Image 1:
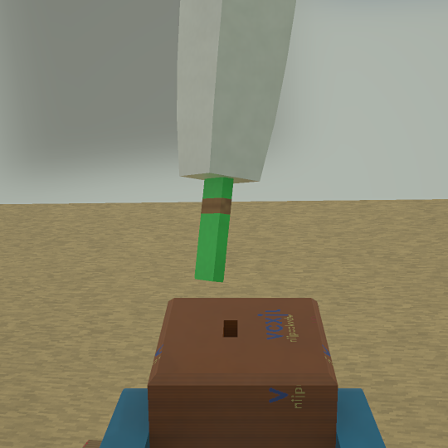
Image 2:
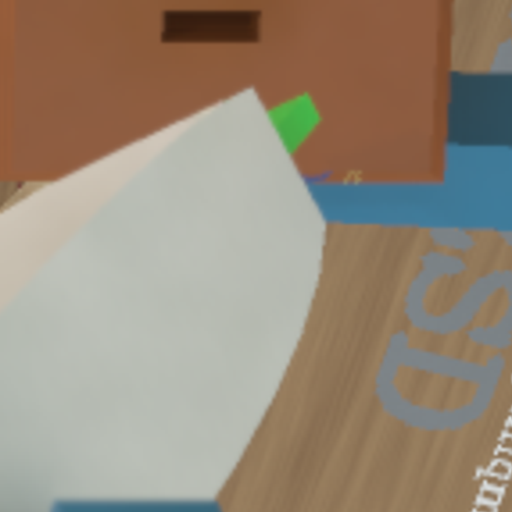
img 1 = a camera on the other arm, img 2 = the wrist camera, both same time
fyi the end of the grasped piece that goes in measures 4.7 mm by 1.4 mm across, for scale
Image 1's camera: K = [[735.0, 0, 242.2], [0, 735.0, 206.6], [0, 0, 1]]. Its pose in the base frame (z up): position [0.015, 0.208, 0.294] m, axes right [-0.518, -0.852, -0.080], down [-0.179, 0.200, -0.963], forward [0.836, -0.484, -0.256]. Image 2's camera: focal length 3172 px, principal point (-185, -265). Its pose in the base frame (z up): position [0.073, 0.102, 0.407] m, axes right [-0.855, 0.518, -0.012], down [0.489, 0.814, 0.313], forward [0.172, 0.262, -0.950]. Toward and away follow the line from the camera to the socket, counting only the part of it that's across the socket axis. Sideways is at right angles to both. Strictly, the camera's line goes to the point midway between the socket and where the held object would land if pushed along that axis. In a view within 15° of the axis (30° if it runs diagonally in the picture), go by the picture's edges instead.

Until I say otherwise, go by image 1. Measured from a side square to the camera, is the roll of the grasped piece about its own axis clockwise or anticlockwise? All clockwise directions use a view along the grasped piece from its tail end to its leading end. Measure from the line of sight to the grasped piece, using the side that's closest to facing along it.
Anticlockwise
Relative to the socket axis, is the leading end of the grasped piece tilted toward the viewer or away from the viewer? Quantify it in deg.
Toward, 20°
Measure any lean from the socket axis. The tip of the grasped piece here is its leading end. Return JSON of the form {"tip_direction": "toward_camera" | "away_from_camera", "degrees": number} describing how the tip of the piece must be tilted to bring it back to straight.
{"tip_direction": "away_from_camera", "degrees": 20}
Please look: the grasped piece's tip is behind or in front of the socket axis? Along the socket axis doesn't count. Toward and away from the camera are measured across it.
In front
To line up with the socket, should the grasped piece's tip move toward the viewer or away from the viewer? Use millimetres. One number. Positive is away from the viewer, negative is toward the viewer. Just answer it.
2
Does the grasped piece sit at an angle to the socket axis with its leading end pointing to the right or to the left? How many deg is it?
Left, 6°
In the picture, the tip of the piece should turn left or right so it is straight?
right
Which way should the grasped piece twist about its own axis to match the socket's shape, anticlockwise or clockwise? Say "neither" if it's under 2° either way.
Clockwise
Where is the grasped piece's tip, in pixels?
(208, 280)
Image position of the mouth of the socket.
(230, 328)
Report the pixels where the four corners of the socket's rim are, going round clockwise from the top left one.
(223, 320), (237, 320), (237, 337), (222, 337)
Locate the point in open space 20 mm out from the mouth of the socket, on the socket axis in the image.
(229, 174)
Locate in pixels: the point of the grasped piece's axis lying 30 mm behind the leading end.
(233, 39)
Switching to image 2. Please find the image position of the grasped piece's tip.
(273, 124)
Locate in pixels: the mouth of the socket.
(211, 26)
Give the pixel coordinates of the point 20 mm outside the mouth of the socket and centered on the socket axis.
(263, 169)
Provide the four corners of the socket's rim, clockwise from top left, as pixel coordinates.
(162, 9), (260, 10), (259, 43), (161, 43)
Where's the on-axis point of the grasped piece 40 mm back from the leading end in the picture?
(53, 375)
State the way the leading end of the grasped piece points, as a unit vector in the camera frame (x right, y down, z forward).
[0.34, -0.12, 0.93]
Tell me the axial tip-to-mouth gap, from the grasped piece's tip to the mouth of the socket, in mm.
7 mm
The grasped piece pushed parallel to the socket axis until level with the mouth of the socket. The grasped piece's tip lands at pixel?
(253, 73)
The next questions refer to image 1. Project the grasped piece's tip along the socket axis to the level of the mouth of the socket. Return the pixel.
(209, 336)
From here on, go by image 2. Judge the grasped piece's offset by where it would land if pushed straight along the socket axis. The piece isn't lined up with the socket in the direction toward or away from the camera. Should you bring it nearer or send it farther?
Nearer
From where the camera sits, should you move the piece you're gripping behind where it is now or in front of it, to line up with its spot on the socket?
In front
